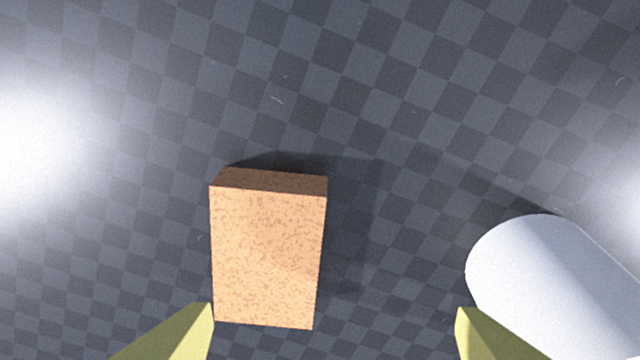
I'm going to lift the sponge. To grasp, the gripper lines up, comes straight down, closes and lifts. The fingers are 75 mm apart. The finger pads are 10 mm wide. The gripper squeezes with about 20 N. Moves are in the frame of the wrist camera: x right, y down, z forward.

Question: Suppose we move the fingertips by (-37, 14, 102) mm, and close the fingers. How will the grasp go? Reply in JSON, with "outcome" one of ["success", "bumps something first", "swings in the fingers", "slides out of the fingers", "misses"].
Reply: {"outcome": "misses"}

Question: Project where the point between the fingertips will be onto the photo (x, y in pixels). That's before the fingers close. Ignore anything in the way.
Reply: (263, 274)

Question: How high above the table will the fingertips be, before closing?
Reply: 38 mm

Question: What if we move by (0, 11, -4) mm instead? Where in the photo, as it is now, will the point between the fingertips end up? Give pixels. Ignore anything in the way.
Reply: (333, 358)

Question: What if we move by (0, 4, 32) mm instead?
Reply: (329, 295)

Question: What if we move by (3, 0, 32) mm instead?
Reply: (337, 285)

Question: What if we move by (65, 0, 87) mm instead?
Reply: (446, 256)

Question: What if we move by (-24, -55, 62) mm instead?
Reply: (277, 152)

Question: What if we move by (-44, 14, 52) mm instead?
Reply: (230, 304)
